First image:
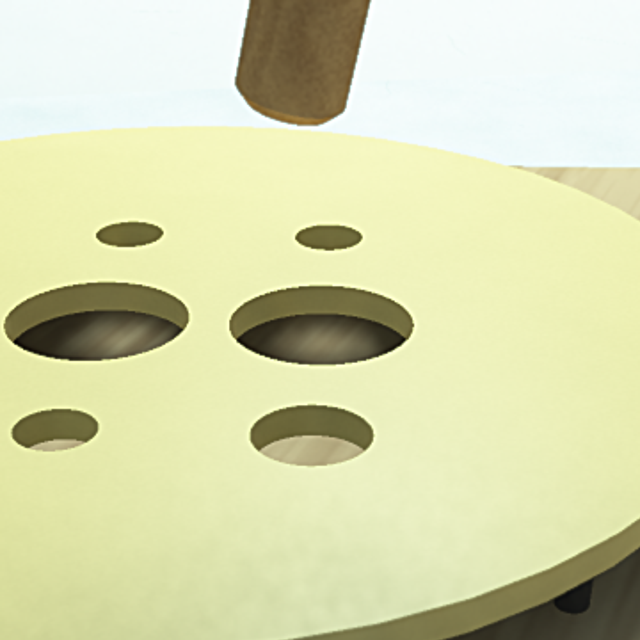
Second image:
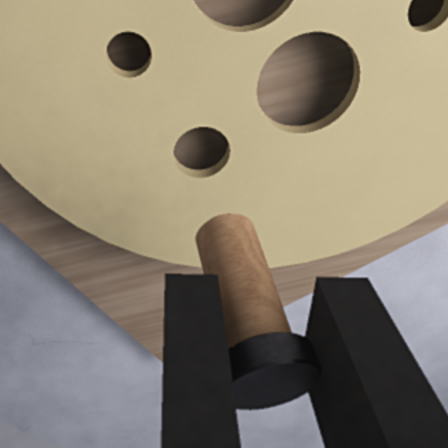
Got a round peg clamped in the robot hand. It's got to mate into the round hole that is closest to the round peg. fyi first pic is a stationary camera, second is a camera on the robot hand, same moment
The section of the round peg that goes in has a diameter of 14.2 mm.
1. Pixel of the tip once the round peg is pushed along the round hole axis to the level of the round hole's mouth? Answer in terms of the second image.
(202, 142)

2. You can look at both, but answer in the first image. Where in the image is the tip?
(287, 108)

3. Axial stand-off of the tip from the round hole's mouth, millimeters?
44.8 mm

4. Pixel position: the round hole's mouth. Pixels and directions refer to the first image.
(311, 434)

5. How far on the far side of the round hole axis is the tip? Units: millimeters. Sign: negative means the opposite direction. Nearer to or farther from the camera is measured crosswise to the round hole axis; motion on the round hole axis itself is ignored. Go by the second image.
-3.5

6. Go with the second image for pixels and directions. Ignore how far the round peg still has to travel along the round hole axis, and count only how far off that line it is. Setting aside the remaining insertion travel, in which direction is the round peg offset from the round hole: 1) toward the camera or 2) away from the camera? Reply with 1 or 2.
1

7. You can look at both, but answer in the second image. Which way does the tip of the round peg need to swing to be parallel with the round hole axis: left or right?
right

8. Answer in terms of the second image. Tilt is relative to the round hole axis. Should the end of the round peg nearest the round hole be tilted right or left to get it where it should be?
right

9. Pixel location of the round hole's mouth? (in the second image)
(201, 153)

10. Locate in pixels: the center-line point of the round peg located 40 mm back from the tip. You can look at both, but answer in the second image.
(270, 385)

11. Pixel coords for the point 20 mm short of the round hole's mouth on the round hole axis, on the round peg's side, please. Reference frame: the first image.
(311, 302)

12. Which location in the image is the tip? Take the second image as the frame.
(223, 229)

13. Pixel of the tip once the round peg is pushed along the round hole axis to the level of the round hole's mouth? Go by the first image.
(291, 427)

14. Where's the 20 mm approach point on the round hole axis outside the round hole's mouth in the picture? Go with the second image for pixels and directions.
(209, 187)

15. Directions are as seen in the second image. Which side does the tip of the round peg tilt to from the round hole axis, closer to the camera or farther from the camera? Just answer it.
closer

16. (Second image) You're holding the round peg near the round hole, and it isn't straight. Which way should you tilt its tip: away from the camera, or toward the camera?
away

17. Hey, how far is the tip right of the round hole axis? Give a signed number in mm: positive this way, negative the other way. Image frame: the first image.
-2.8

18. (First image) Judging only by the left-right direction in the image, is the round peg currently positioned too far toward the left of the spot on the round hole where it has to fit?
Yes
